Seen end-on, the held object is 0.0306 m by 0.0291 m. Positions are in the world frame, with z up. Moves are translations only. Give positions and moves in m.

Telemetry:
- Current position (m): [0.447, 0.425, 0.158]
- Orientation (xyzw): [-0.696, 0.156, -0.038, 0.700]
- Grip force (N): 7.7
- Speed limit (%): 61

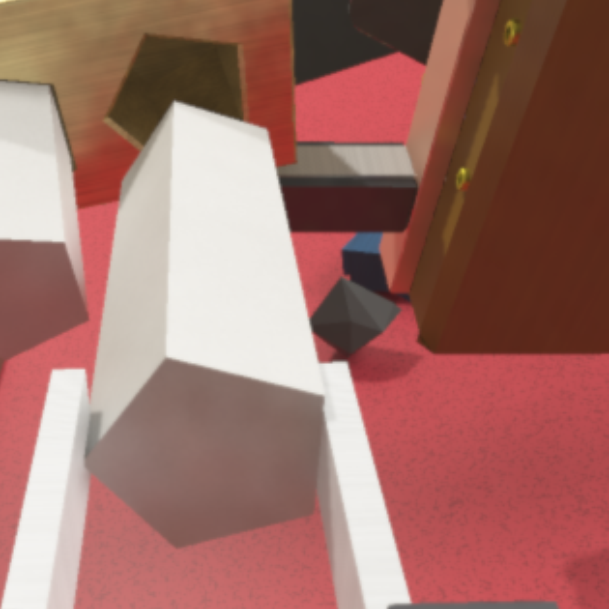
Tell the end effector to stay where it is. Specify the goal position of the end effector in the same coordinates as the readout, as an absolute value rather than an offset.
[0.447, 0.425, 0.158]
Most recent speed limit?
61%
